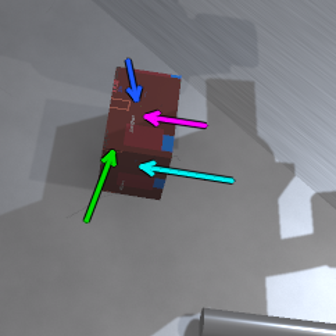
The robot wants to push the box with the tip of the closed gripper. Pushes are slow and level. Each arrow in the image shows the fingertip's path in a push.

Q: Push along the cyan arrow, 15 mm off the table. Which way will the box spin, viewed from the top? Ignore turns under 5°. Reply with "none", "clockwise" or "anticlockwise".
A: clockwise

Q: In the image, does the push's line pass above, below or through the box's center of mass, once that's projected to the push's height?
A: Below it

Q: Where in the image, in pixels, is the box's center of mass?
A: (138, 134)

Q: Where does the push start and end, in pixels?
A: From (232, 180) to (142, 166)
